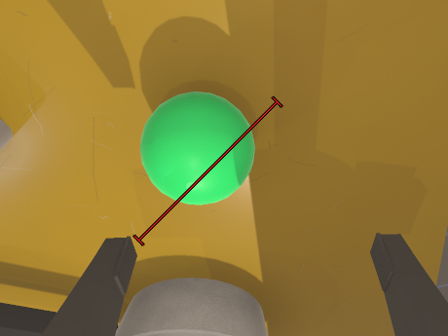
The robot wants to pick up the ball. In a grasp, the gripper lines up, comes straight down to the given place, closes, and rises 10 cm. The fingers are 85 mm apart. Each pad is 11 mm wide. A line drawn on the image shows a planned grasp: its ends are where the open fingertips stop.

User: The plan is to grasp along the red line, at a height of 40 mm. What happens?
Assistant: It slips out of the fingers as they lift.
